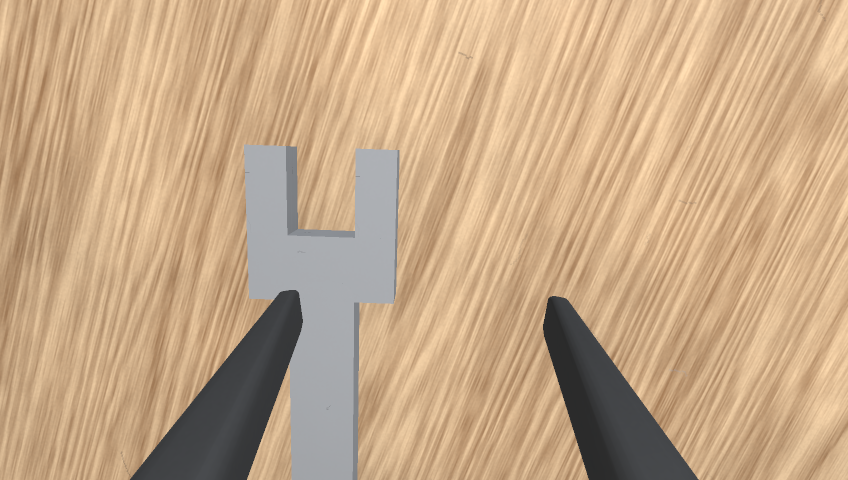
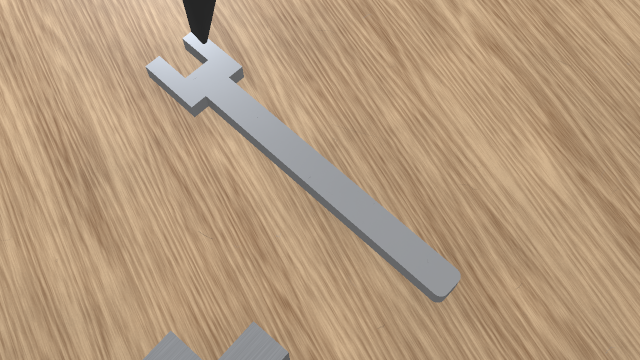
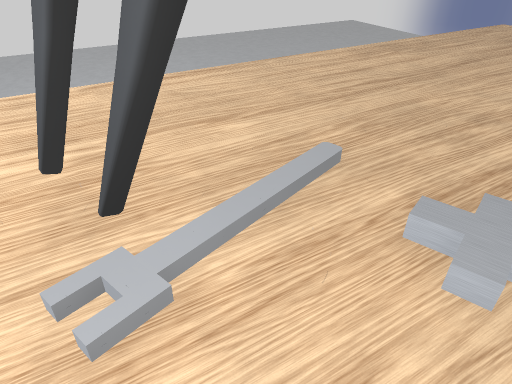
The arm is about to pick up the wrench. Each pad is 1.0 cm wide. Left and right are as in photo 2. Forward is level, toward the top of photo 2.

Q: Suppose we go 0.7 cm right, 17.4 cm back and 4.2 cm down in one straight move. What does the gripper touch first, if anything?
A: The cross-shaped steel block
